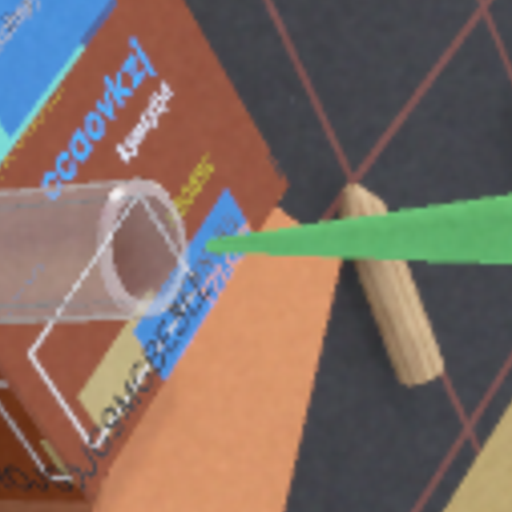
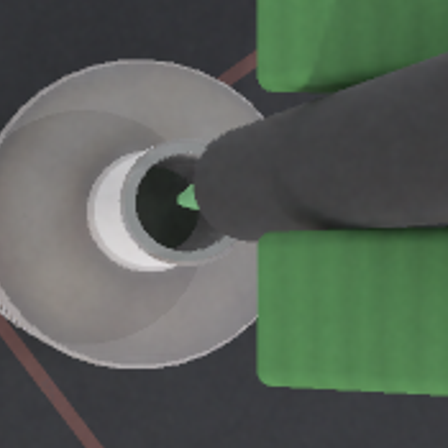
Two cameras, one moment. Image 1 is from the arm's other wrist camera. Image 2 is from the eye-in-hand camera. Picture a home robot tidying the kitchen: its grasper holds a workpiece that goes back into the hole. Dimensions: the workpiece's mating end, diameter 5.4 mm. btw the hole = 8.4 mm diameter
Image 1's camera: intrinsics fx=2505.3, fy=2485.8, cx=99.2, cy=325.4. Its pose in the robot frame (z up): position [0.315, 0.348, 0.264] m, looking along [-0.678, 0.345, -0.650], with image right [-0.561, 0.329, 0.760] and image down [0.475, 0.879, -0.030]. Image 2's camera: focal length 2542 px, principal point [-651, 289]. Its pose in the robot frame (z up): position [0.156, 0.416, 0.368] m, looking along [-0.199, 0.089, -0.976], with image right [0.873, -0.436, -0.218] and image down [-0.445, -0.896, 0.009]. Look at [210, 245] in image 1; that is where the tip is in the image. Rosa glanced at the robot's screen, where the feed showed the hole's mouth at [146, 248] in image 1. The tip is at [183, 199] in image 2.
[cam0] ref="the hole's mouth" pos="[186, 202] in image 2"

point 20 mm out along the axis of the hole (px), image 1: [360, 234]
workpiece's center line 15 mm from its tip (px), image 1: [367, 237]
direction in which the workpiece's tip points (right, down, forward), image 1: [-0.73, 0.02, 0.69]
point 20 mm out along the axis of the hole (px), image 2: [213, 195]
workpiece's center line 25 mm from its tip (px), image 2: [235, 187]
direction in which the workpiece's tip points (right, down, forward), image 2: [0.17, 0.00, 0.99]
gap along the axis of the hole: 6 mm
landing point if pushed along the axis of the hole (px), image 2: [177, 201]
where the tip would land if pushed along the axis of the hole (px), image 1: [153, 249]
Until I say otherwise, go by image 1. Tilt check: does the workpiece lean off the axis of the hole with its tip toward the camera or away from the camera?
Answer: away
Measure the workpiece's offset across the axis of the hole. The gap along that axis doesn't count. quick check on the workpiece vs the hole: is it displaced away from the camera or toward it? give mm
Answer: away from the camera, 1 mm
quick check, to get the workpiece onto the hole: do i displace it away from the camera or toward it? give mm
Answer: toward the camera, 1 mm
